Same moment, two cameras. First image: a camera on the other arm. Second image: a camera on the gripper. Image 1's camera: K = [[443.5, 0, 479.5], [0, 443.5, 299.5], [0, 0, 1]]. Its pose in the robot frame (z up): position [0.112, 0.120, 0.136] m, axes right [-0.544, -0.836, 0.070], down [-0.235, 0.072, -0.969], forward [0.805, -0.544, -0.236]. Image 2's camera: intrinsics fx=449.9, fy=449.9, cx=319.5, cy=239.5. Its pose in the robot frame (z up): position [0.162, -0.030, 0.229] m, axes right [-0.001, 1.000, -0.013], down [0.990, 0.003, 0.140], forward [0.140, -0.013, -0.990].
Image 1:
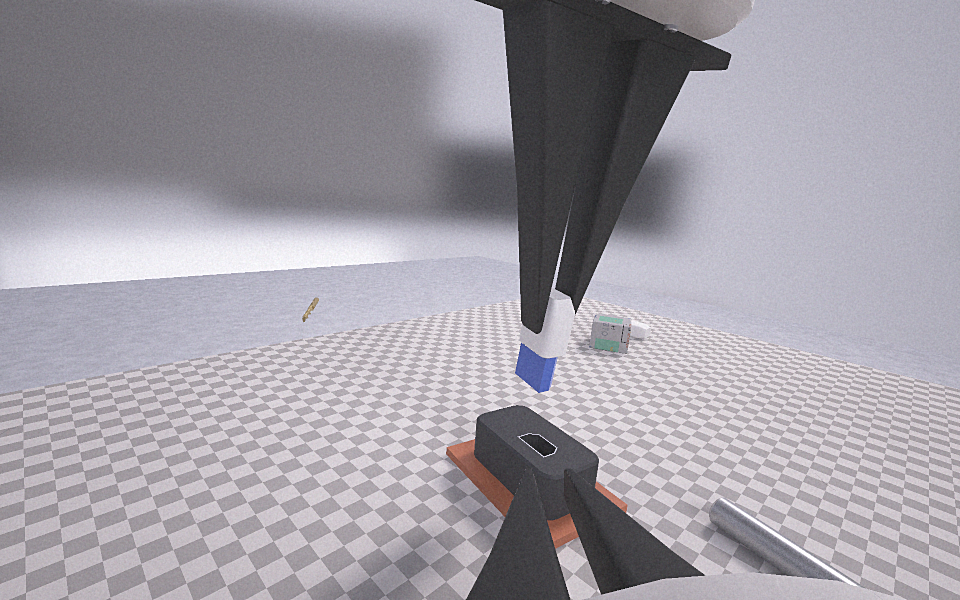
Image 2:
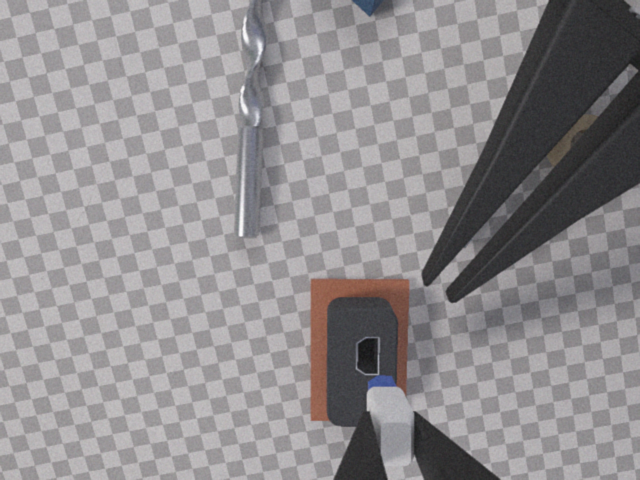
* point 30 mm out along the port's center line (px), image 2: (374, 385)
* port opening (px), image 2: (367, 356)
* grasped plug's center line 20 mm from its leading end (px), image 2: (386, 415)
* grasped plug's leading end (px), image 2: (379, 396)
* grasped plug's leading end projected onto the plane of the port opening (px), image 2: (372, 366)
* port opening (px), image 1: (539, 443)

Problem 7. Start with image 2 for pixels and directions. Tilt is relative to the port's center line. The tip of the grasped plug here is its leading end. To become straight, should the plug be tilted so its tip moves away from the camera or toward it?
It should be tilted so its tip moves toward the camera.

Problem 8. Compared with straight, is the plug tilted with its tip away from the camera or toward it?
It's tilted with its tip away from the camera.
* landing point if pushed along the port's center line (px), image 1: (528, 439)

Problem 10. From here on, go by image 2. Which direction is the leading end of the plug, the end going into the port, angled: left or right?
left

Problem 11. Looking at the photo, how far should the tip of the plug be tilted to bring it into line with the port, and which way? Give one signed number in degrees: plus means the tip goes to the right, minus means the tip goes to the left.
2.0°

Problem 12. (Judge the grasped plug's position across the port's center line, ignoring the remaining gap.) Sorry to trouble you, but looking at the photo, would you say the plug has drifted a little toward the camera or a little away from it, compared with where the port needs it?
away
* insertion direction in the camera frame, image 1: [-0.07, 0.97, 0.24]
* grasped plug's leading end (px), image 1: (534, 381)
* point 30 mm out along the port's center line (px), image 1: (546, 383)
